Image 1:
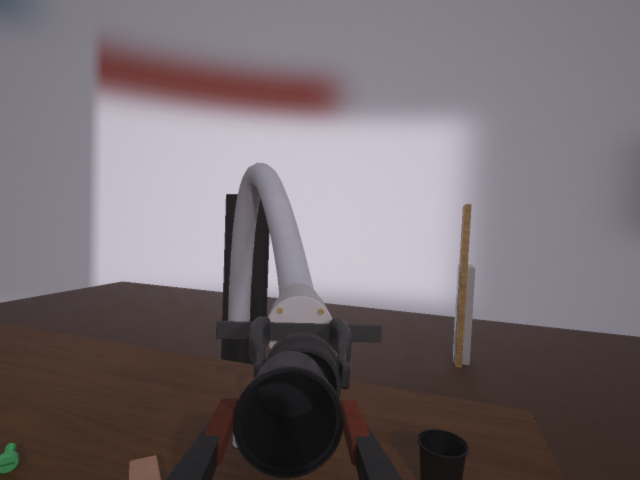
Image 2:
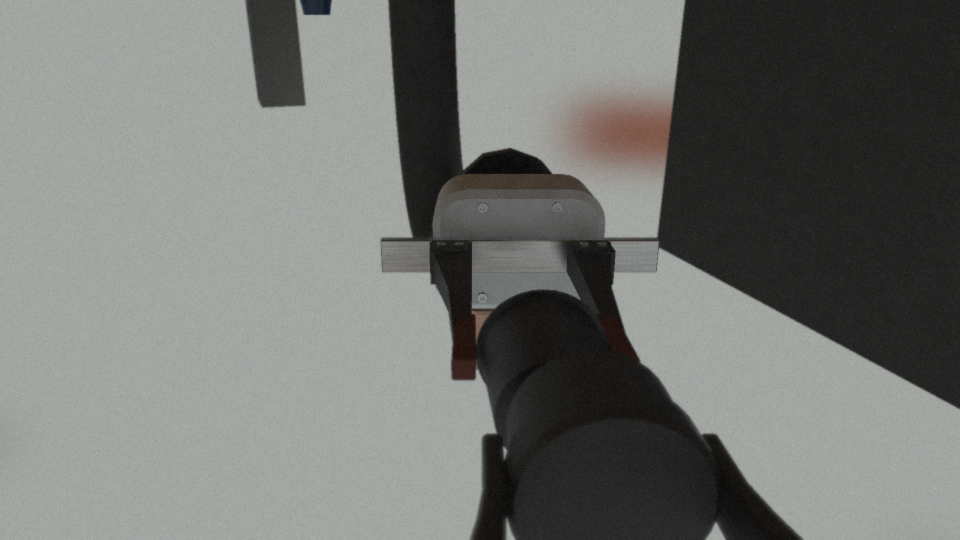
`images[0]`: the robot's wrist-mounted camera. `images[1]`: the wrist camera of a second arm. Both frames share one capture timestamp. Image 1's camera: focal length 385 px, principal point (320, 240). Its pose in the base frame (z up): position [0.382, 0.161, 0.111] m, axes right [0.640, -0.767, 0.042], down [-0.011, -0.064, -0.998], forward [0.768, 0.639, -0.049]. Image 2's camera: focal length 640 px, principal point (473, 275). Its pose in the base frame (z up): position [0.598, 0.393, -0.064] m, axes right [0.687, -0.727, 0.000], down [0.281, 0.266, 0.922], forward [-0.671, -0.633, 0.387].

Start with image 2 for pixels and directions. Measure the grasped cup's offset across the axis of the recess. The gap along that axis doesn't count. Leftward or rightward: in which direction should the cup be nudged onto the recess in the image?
Rightward
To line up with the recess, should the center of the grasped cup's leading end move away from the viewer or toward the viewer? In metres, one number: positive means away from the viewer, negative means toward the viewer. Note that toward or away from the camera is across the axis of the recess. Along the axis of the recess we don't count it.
-0.0030
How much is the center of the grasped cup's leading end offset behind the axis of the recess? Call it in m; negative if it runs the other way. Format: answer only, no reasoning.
0.0030
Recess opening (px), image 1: (302, 386)
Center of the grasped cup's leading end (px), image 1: (290, 384)
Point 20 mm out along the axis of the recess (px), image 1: (303, 402)
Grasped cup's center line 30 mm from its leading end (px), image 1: (289, 412)
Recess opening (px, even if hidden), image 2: (589, 424)
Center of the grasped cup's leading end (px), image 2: (556, 417)
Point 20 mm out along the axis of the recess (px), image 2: (576, 383)
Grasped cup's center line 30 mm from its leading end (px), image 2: (544, 364)
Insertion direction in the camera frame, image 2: [0.00, 0.32, -0.95]
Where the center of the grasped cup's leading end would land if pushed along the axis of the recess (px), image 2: (562, 442)
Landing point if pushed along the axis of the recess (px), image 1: (290, 376)
